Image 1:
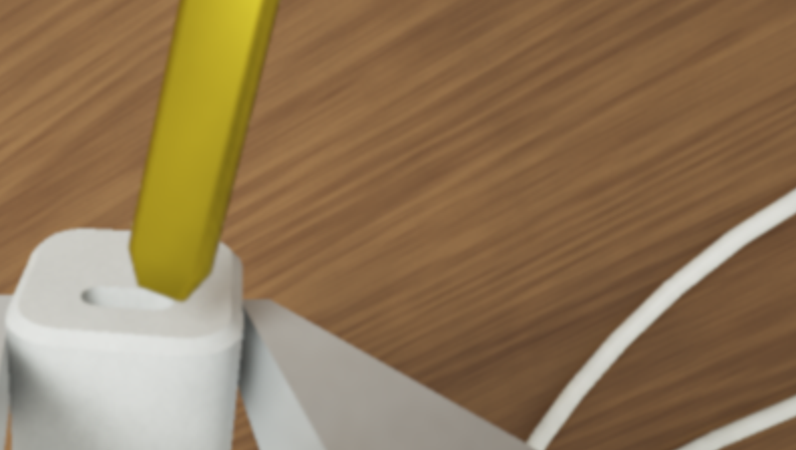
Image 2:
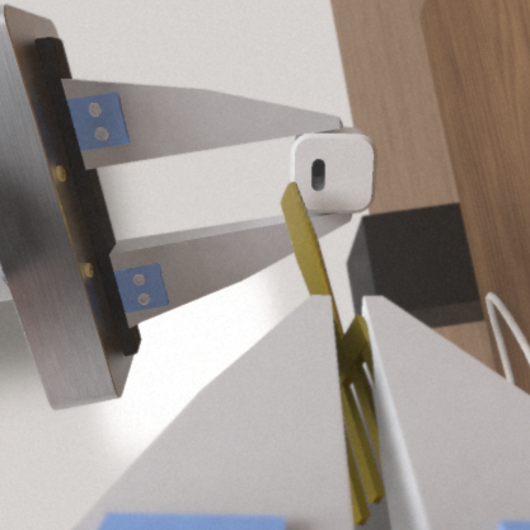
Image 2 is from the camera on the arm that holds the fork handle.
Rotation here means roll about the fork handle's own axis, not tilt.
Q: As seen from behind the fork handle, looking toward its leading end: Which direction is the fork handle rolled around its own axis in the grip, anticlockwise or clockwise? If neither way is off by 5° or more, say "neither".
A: clockwise

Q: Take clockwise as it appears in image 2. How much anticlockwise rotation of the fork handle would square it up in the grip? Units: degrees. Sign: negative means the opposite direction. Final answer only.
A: +25
